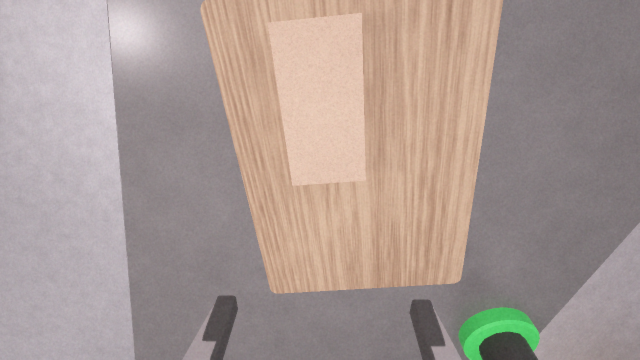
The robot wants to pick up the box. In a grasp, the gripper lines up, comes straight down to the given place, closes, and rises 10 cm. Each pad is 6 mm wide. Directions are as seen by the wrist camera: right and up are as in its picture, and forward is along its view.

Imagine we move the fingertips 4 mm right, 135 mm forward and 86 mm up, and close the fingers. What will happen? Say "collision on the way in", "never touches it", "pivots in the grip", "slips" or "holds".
holds

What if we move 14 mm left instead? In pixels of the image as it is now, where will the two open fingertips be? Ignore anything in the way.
(204, 302) and (377, 306)

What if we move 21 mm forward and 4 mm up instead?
(249, 276) and (397, 279)
